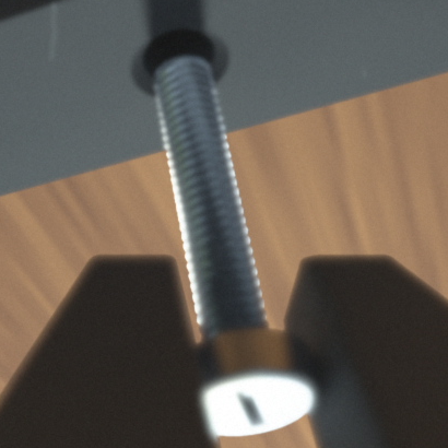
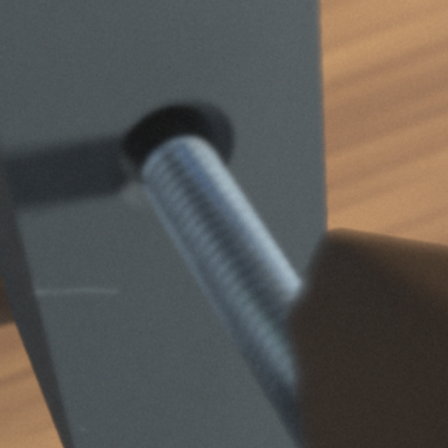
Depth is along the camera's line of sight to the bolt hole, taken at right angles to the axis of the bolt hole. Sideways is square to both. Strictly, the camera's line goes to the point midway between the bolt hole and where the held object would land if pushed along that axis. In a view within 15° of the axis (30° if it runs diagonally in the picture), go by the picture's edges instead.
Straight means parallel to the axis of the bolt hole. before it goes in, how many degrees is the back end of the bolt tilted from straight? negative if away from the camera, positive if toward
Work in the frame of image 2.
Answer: +1.7°
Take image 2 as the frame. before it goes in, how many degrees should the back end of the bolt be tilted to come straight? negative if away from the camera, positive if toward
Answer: -1.7°
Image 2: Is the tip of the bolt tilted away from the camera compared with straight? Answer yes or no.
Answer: yes
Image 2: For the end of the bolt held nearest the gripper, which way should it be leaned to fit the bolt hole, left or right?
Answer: left
